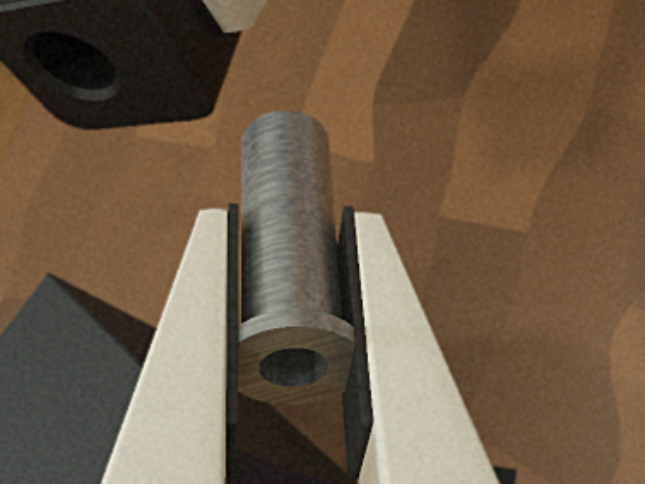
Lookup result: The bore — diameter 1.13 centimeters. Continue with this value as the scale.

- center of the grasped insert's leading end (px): [284, 143]
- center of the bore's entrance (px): [71, 67]
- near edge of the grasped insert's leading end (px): [298, 112]
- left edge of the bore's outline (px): [30, 50]
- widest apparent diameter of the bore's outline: 90 px
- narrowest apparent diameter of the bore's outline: 47 px
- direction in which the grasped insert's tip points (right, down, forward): [-0.04, -0.79, 0.61]
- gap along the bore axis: 8.3 mm
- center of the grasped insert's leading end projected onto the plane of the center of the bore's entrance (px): [301, 89]
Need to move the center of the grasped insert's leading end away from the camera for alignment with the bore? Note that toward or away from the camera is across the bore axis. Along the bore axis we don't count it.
yes
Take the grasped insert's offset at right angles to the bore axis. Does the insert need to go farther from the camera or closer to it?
Farther from the camera, by 14.7 mm.
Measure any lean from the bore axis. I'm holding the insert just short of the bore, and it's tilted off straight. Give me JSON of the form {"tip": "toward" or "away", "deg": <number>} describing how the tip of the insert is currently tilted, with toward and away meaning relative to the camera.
{"tip": "away", "deg": 16}
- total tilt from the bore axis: 19°
